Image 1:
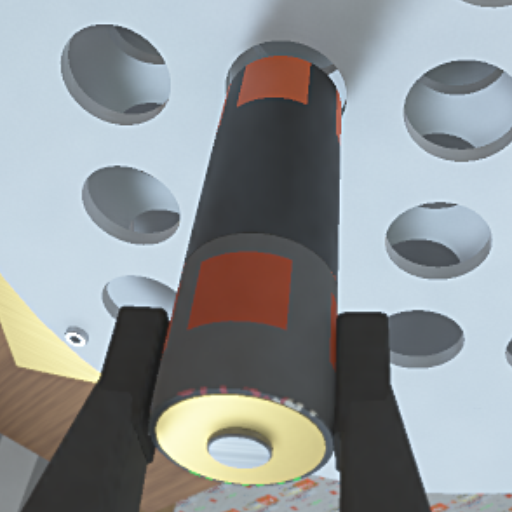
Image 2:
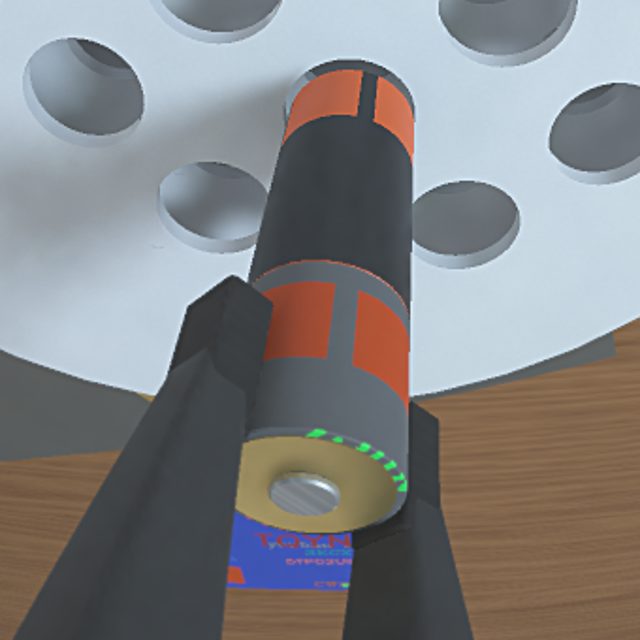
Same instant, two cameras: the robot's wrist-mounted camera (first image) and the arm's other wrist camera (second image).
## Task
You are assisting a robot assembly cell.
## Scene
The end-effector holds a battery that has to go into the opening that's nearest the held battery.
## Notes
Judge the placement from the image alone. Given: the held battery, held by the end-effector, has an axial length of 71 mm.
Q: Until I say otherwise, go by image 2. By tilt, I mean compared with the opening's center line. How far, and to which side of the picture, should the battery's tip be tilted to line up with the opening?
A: 4° to the left

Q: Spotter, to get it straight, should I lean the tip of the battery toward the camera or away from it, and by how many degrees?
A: Toward the camera, 2°

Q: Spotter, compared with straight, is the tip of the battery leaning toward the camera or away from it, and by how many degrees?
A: Away from the camera, 2°
